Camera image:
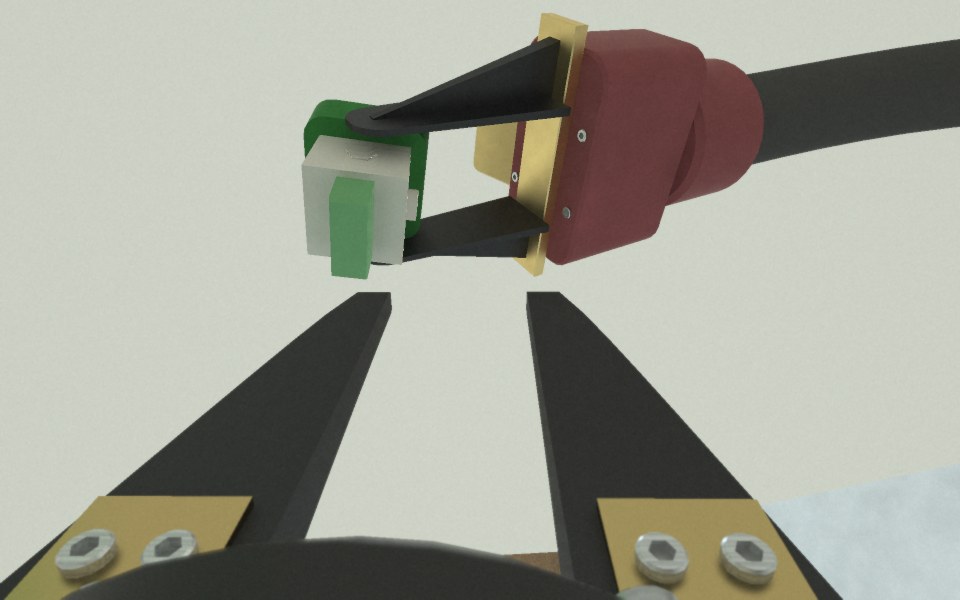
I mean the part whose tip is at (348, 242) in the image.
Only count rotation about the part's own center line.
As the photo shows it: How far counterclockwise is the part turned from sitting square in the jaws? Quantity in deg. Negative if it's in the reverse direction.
-4

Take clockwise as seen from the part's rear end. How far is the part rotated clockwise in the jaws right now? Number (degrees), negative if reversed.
-4

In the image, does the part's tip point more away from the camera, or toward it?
Toward

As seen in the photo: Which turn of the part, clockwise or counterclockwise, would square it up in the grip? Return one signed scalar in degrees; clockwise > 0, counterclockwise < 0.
-4
